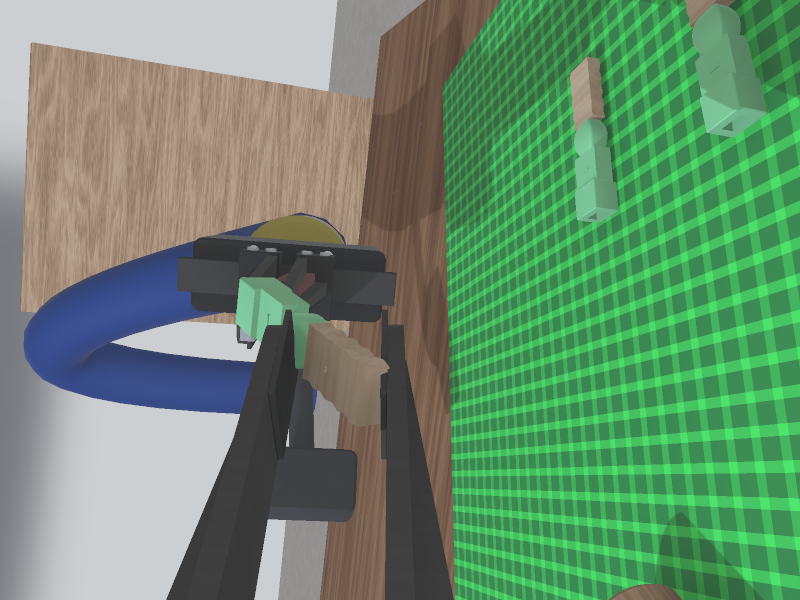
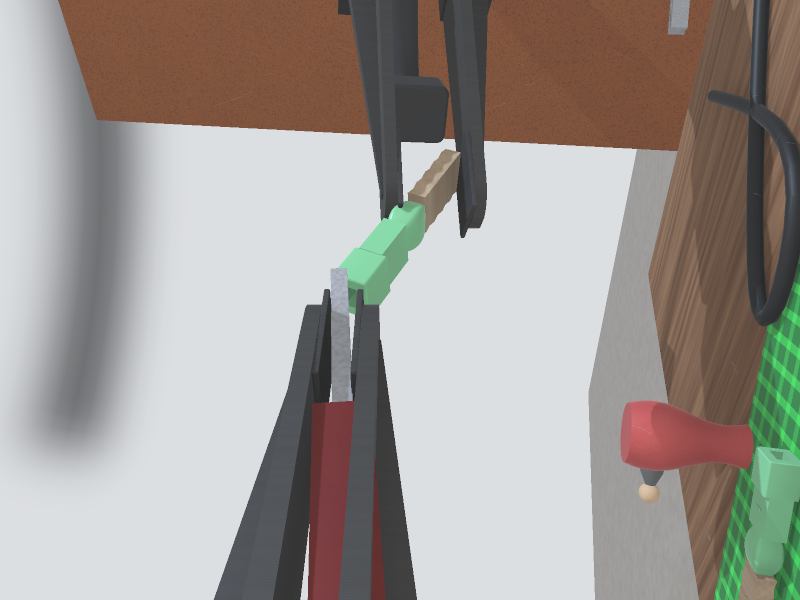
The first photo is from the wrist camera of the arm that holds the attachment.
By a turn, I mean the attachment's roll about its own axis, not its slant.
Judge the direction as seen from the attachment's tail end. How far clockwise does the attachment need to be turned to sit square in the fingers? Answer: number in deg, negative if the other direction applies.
-10
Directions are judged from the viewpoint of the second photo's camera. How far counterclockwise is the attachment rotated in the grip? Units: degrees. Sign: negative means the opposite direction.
10
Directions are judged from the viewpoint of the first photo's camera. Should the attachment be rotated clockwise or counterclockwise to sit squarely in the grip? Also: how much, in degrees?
Counterclockwise, 10 deg
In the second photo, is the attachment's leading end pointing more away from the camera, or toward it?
Toward
